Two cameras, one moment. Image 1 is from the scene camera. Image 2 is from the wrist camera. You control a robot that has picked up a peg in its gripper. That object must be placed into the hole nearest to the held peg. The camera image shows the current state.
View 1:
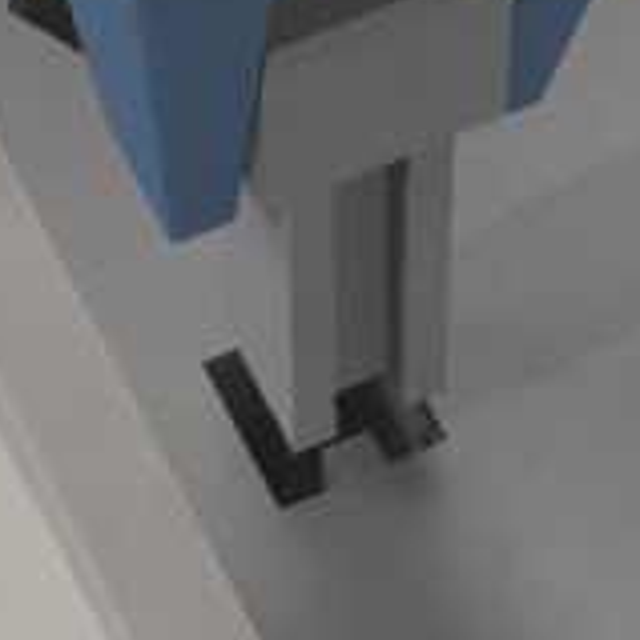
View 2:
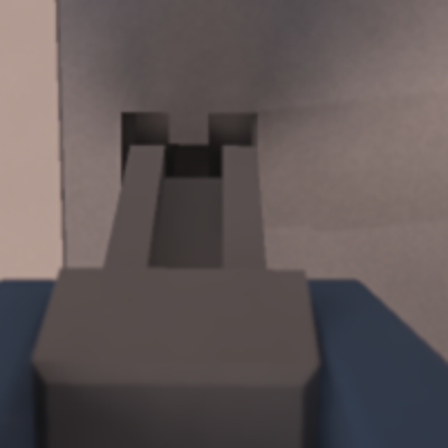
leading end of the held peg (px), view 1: (334, 356)
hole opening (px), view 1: (324, 401)
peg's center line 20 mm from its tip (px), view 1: (332, 217)
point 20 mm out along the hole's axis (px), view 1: (321, 268)
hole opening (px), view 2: (188, 178)
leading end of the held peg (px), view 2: (193, 205)
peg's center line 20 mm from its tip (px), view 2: (188, 279)
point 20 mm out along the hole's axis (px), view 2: (183, 244)
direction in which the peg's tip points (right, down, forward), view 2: [0.03, -0.32, 0.95]
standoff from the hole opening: 7 mm
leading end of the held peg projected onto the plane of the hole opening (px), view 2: (194, 183)
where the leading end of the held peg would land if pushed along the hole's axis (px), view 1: (334, 403)
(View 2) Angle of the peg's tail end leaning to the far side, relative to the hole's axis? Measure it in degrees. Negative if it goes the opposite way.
0
